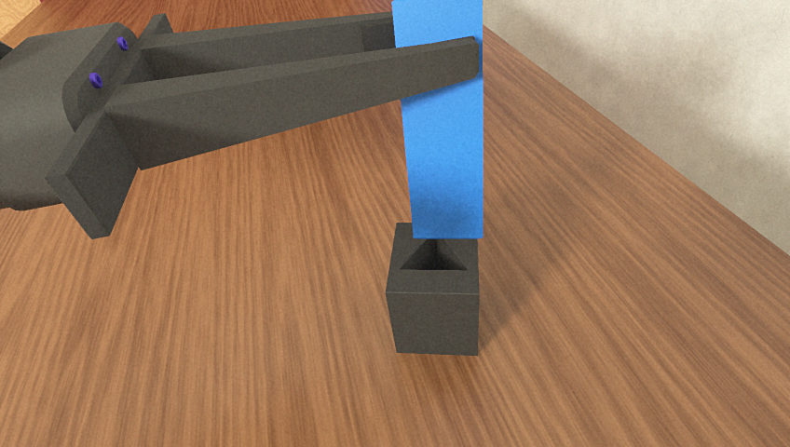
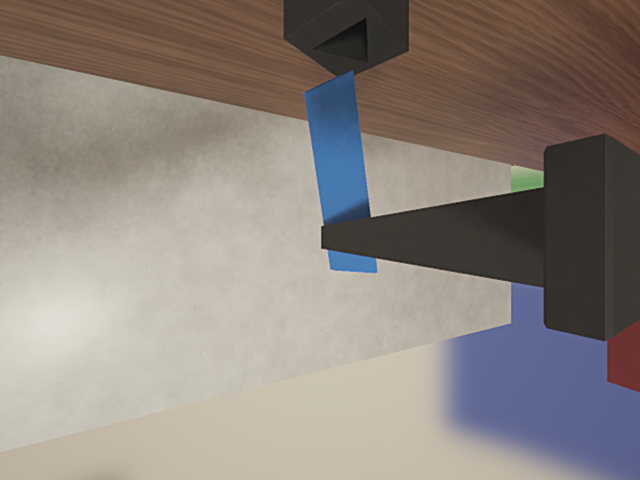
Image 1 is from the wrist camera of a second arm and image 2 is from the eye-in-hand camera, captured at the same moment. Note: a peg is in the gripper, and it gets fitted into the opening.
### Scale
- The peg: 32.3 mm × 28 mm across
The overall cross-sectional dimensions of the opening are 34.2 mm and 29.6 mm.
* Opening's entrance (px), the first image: [433, 254]
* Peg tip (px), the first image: [448, 229]
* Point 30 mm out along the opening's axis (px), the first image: [430, 210]
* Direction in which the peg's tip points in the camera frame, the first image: [0.10, 0.86, 0.50]
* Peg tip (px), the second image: [336, 84]
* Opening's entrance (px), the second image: [348, 45]
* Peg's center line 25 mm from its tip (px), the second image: [343, 131]
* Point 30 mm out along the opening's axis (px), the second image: [348, 103]
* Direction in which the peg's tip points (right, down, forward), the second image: [-0.15, -0.98, -0.15]
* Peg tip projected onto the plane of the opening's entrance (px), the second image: [336, 53]
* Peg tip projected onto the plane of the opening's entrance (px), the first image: [449, 253]

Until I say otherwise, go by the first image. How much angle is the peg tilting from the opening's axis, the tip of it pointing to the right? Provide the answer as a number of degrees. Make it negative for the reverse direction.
+0.1

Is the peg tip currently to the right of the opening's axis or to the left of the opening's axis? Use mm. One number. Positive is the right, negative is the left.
+8.0

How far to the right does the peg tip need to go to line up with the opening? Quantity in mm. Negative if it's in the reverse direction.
-8.0

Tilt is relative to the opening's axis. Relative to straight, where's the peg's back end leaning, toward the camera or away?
It's leaning away from the camera.

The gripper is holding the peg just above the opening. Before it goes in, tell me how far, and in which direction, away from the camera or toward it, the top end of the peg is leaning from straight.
12.0 degrees, away from the camera

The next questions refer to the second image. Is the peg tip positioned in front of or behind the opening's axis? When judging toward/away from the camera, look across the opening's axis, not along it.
Behind

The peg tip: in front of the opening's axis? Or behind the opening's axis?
Behind
